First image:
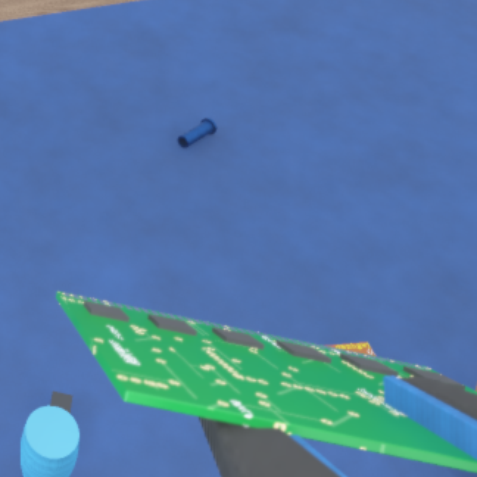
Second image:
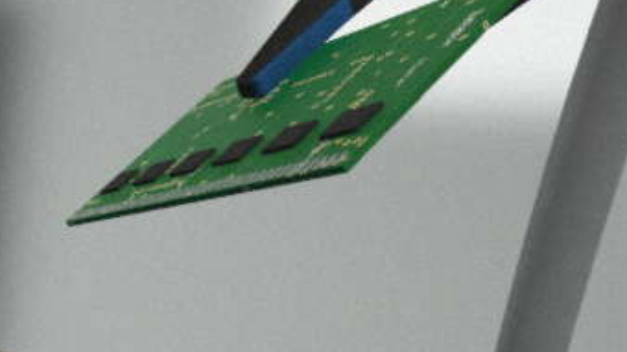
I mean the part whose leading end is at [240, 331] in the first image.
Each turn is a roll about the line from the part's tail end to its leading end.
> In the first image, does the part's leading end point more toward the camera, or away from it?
Away

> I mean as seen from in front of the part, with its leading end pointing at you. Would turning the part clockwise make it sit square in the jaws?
Yes
